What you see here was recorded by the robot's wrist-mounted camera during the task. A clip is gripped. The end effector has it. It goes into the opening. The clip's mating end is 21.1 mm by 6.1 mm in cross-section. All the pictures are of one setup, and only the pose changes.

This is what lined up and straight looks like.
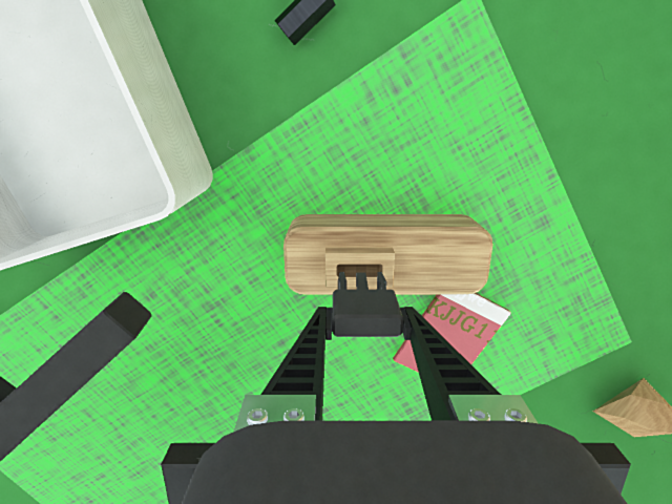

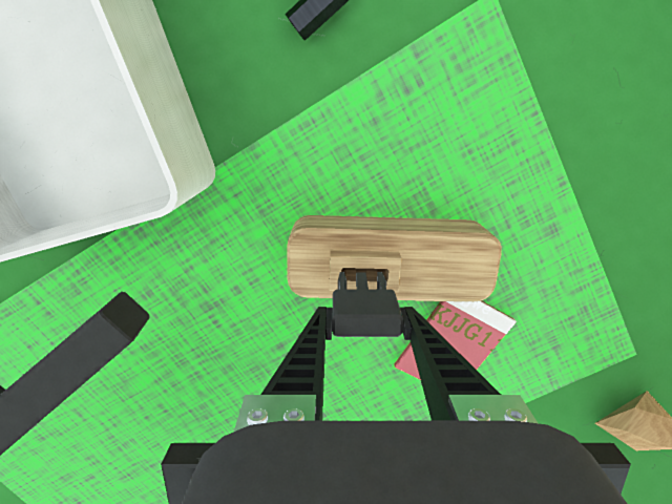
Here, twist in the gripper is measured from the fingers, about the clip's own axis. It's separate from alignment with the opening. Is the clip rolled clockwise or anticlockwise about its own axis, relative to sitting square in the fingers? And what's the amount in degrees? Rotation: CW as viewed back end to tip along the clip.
0 degrees
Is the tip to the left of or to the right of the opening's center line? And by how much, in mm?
2.1 mm left
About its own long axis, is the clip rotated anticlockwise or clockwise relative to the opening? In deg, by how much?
2 degrees anticlockwise
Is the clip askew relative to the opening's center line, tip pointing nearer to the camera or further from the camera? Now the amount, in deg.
0 degrees
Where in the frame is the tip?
(360, 278)
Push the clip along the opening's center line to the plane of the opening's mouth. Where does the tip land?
(360, 275)

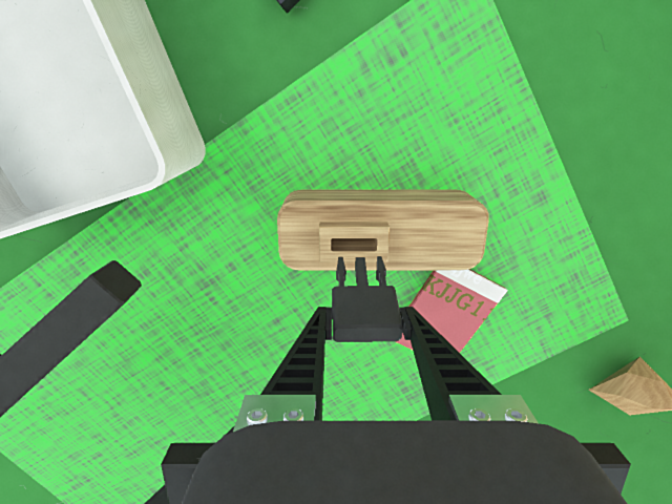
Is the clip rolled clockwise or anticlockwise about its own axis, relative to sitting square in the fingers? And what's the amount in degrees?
0 degrees
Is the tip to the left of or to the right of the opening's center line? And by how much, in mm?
1.6 mm right
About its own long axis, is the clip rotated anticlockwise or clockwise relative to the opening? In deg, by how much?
0 degrees
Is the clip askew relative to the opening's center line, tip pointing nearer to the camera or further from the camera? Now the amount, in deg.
15 degrees nearer
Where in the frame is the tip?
(359, 262)
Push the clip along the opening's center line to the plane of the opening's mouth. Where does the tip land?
(358, 251)

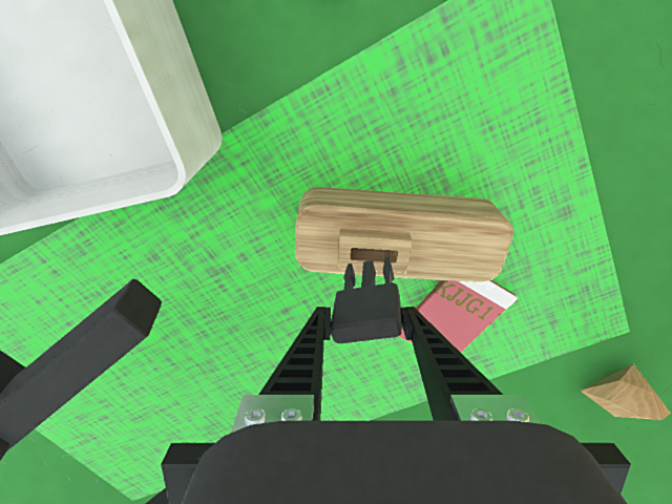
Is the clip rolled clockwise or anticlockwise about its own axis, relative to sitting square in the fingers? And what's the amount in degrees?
15 degrees anticlockwise
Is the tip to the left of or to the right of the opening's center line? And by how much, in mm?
2.5 mm left
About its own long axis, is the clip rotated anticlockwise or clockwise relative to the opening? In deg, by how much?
19 degrees anticlockwise
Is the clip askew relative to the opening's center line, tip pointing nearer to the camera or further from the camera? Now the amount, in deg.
2 degrees nearer
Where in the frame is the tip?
(369, 266)
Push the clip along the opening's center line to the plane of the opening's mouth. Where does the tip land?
(368, 258)

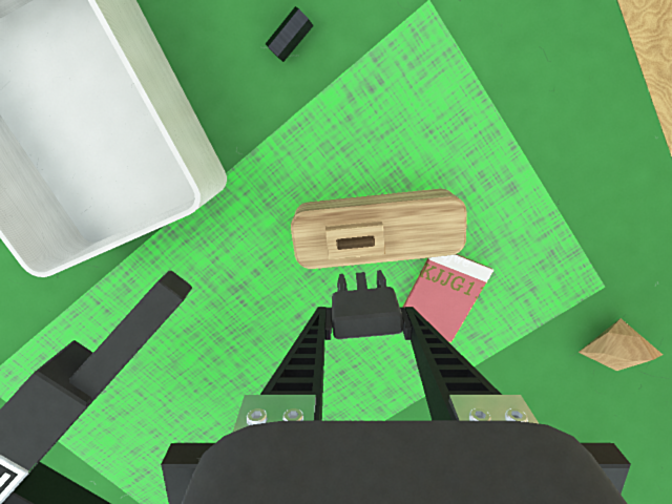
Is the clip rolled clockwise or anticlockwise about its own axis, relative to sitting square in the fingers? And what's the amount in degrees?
6 degrees anticlockwise
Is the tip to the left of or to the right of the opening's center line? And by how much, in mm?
0.0 mm
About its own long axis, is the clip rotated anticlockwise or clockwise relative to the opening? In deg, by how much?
0 degrees
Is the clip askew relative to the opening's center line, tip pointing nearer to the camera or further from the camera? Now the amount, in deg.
0 degrees
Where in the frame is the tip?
(360, 278)
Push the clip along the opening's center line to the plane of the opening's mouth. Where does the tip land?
(355, 243)

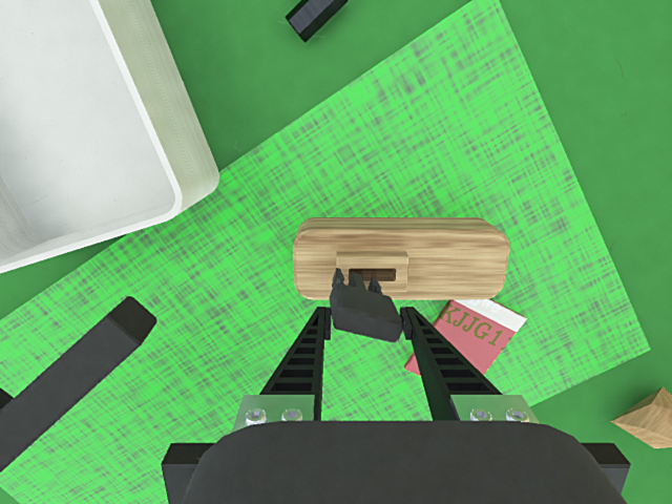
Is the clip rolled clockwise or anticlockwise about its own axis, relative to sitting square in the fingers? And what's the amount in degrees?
18 degrees clockwise
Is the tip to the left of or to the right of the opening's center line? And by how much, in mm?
8.2 mm left
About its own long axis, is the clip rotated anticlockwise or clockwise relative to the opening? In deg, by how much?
18 degrees clockwise
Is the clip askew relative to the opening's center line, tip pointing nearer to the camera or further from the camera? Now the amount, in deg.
1 degree nearer
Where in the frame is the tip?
(354, 279)
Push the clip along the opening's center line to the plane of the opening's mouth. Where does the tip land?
(354, 277)

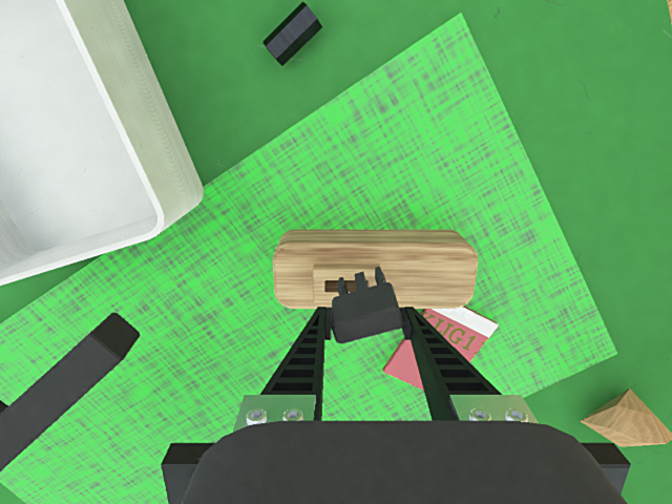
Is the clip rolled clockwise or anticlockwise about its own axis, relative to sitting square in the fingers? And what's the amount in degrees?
17 degrees anticlockwise
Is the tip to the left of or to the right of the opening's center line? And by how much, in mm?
6.7 mm right
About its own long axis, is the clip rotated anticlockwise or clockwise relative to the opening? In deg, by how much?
17 degrees anticlockwise
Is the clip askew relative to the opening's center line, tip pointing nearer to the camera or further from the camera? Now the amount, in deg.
0 degrees
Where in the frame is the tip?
(360, 278)
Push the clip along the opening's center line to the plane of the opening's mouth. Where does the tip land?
(359, 270)

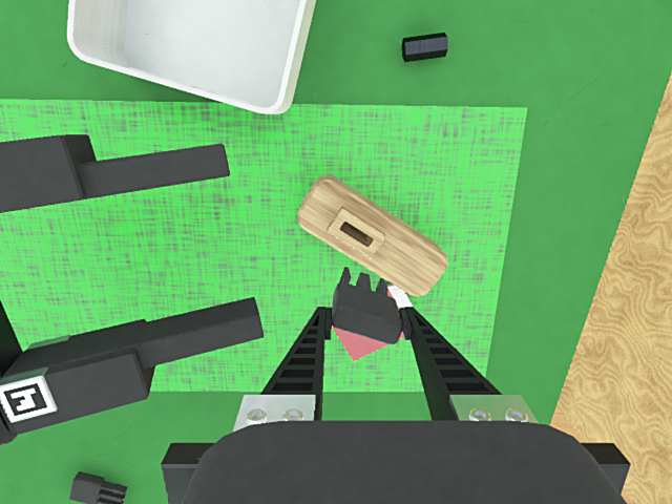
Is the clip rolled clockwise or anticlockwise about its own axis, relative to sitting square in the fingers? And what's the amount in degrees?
19 degrees clockwise
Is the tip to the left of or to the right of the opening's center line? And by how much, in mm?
2.1 mm left
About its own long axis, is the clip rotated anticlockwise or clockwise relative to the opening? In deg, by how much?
14 degrees anticlockwise
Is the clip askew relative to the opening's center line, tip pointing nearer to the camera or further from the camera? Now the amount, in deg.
1 degree nearer
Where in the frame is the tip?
(362, 278)
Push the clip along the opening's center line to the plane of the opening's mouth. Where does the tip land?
(353, 236)
